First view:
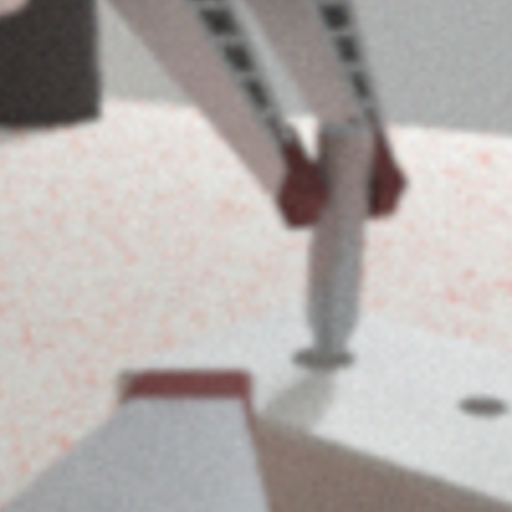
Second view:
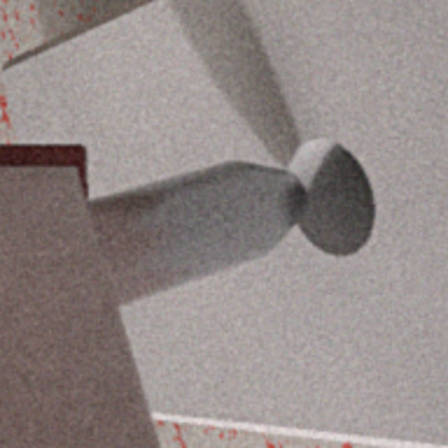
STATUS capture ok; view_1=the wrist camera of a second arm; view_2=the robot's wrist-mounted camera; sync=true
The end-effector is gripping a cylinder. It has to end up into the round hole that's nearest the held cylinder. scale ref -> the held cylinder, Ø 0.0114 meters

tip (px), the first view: (330, 348)
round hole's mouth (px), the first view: (323, 358)
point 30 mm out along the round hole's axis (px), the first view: (324, 218)
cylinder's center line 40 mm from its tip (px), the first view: (342, 157)
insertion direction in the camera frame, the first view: [-0.01, 0.96, 0.29]
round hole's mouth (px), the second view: (328, 197)
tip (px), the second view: (290, 195)
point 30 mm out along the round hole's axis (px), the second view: (112, 263)
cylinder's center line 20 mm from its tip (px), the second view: (145, 240)
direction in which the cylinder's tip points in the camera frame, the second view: [0.83, -0.18, 0.53]
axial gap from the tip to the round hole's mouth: 3 mm
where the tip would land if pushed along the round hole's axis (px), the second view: (310, 189)
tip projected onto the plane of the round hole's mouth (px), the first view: (329, 362)
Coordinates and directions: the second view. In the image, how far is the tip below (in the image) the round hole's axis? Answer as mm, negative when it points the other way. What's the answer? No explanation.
-2
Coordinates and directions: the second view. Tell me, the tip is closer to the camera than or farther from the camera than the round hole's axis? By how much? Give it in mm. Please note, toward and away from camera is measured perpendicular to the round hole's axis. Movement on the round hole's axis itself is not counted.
farther, 2 mm
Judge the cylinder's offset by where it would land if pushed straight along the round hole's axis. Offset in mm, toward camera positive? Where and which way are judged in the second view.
-2 mm
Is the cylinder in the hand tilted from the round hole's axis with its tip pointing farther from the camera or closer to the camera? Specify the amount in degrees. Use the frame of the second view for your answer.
closer, 3°
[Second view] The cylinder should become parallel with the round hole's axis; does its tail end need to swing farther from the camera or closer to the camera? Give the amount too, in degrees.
closer, 3°
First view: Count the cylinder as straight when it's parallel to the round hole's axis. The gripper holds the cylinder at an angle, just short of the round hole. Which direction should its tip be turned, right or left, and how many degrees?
Right, 3 degrees
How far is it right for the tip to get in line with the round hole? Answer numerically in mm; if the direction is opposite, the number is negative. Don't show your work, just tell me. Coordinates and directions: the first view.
-1
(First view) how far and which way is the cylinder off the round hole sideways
1 mm right
